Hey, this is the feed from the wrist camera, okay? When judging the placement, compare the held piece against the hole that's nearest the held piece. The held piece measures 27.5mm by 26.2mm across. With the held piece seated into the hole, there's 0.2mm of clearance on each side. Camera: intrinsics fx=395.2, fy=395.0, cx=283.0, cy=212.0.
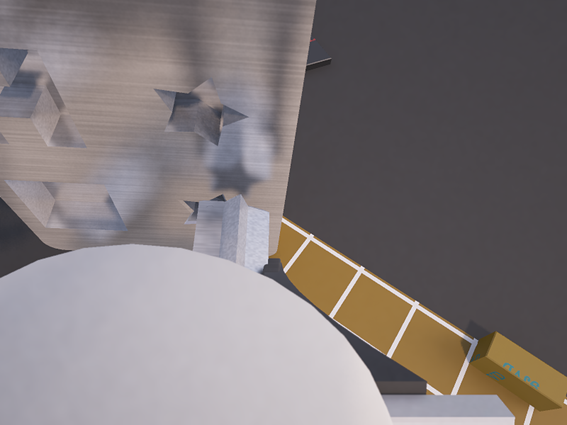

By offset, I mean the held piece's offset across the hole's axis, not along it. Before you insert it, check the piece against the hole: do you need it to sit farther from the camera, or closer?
Farther
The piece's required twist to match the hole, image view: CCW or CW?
CW
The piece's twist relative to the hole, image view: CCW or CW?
CCW
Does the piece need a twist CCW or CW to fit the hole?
It needs a 5° twist CW.
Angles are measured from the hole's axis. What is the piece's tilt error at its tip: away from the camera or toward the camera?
The tip is off by 3° toward the camera.
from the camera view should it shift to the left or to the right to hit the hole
to the left
